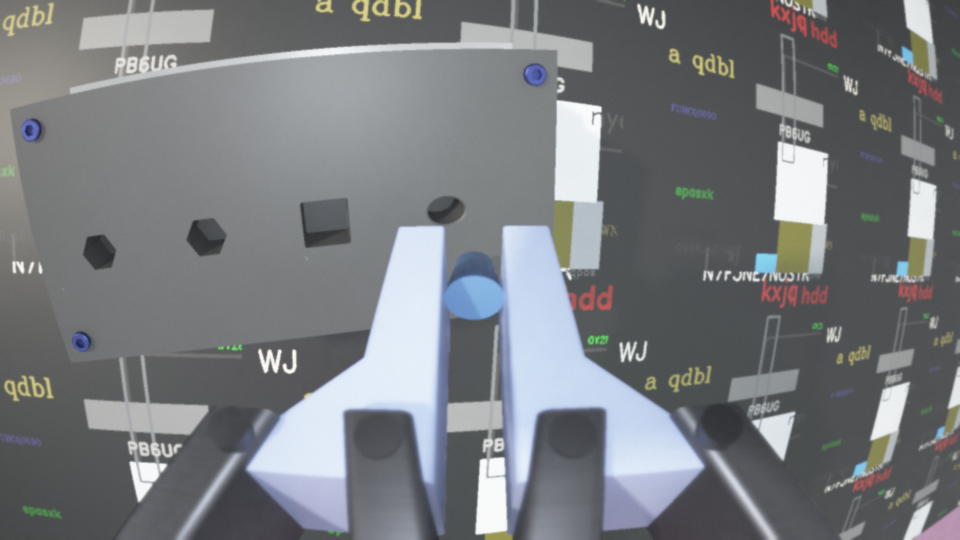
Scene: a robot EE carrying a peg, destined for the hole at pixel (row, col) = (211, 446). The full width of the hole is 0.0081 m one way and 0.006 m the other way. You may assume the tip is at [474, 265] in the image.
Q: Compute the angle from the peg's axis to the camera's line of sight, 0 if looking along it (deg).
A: 6
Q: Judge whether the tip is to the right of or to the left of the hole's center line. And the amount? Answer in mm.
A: 3 mm right
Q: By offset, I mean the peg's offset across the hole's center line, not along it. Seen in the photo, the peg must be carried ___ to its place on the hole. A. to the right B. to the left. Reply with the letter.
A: B
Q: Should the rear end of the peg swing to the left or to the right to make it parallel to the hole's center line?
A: right
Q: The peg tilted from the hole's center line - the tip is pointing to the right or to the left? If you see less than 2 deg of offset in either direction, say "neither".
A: right
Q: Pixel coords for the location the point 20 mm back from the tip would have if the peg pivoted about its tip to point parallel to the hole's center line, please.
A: [504, 306]
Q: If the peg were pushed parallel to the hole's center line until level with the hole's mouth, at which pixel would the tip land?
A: [462, 250]
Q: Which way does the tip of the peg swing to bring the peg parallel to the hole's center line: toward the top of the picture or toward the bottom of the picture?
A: up
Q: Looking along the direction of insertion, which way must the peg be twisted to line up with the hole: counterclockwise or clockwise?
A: counterclockwise
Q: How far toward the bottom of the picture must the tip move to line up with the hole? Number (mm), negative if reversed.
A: -9
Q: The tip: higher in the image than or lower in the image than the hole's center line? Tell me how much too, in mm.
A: 9 mm lower
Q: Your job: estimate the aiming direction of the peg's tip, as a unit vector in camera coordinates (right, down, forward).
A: [0.00, -0.12, 0.99]
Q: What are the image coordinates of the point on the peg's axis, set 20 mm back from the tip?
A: [474, 277]
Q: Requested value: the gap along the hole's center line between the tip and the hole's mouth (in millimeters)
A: 10
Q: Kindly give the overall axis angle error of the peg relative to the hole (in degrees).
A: 22
